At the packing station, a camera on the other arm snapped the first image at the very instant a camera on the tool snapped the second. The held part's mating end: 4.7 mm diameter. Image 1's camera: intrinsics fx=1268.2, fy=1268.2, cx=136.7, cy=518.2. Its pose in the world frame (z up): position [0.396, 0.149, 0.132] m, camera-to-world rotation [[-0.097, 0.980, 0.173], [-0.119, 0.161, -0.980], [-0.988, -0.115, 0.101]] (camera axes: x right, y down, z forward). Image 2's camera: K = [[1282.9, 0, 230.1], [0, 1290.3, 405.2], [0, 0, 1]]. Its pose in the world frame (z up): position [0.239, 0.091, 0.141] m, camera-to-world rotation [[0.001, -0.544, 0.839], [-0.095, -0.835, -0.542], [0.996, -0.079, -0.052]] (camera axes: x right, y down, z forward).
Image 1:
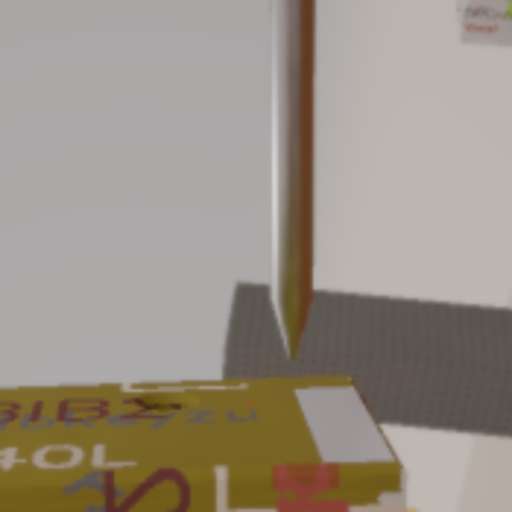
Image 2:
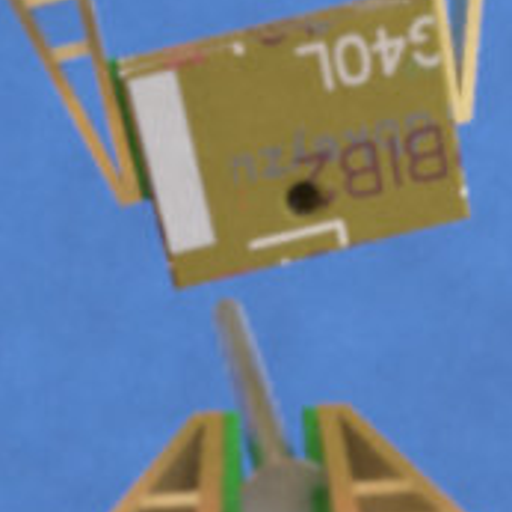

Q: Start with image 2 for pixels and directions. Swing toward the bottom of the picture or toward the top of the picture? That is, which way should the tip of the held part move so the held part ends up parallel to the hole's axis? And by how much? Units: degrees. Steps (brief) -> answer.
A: Tip at (223, 300)
50 mm back along its center line: (264, 433)
If it were straight, that would be at (261, 424)
The difference has a component of 9.1 px toward the bottom of the picture
At about 8.75 px/mm, that's 9.1 / 8.75 = 1.0 mm
Its tail end leans asin(1.0 / 50) = 1° that way, so its tip points toward the top of the picture
So: 1 degree down

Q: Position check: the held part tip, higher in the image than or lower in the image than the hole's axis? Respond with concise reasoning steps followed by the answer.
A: Tip at (223, 300), hole at (304, 200)
Gap along the axis ≈ 1.1 mm
Pushed straight in, it lands at (223, 298)
Its miss has a component of 96.4 px toward the bottom of the picture
Scale that way ≈ 6.9 px/mm
Offset = 96.4 / 6.9 = 14.0 mm
So: lower

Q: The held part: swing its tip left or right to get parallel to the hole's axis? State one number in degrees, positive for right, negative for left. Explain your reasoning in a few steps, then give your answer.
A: Tip at (223, 300)
50 mm back along its center line: (264, 433)
If it were straight, that would be at (261, 424)
The difference has a component of 3.5 px right
At about 9.27 px/mm, that's 3.5 / 9.27 = 0.4 mm
Its tail end leans asin(0.4 / 50) = 0° that way
So: 0

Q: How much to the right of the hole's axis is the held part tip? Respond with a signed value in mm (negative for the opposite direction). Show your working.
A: Tip at (223, 300), hole at (304, 200)
Gap along the axis ≈ 1.1 mm
Pushed straight in, it lands at (223, 298)
Its miss has a component of 80.4 px left
Scale that way ≈ 6.96 px/mm
Offset = 80.4 / 6.96 = 11.6 mm
So: -11.6

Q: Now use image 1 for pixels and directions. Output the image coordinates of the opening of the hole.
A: (166, 400)

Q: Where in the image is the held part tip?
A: (292, 359)

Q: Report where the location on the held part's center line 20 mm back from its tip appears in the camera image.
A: (292, 177)

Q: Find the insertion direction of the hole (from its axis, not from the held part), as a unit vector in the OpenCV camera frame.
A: [0.04, 0.93, 0.37]

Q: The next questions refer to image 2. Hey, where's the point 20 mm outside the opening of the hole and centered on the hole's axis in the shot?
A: (326, 230)

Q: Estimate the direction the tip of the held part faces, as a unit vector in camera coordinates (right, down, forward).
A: [-0.09, -0.36, 0.93]

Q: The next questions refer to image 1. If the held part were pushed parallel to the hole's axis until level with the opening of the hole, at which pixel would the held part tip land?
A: (292, 369)
